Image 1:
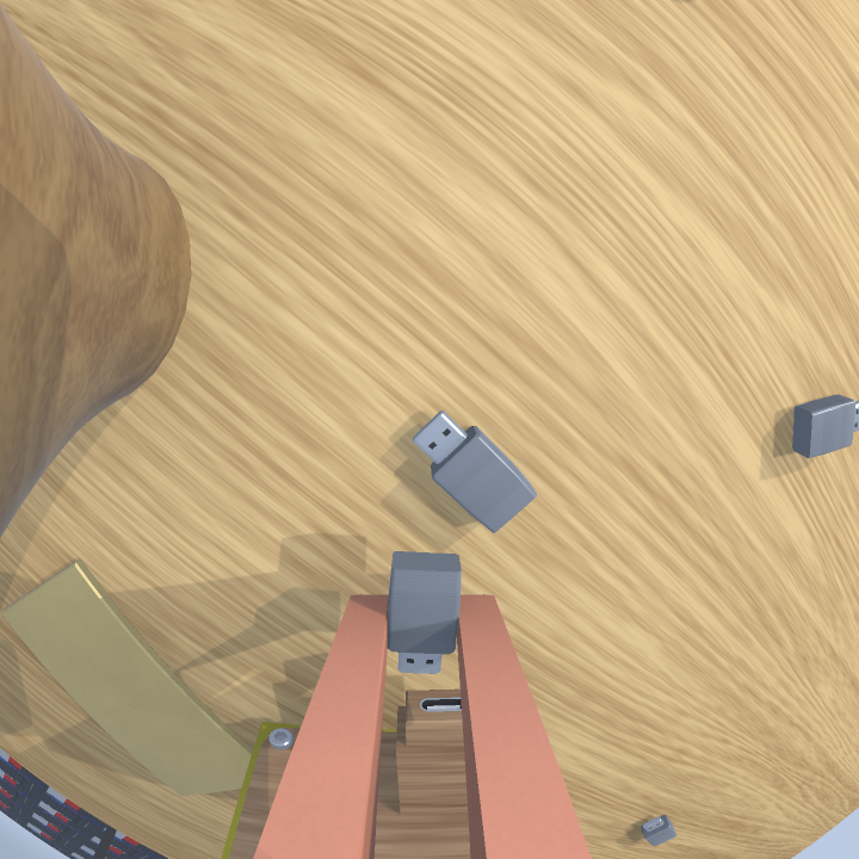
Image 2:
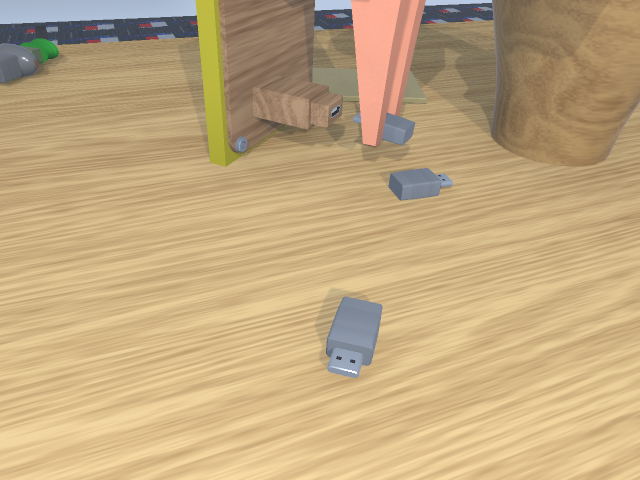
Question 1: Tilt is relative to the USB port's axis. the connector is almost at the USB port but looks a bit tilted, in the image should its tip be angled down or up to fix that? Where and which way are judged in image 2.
its tip should be angled down.
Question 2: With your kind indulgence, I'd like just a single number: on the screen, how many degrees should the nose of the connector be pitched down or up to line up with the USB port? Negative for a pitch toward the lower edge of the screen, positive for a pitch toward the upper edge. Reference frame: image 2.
-5°
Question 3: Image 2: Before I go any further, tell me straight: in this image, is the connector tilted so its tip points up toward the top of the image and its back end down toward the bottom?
Yes
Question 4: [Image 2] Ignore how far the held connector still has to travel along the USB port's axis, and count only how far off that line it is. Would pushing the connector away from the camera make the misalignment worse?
Yes
